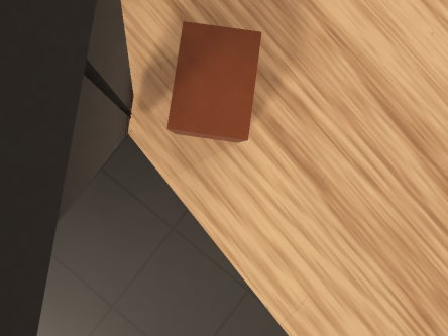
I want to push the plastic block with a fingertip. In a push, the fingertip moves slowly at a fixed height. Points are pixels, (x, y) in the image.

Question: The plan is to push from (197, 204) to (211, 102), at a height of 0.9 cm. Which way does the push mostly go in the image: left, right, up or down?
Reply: up

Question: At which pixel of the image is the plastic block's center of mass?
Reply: (213, 88)

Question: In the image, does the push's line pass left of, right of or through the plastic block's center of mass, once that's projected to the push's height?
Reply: Through it

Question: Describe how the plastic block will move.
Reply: It slides along with almost no turn.
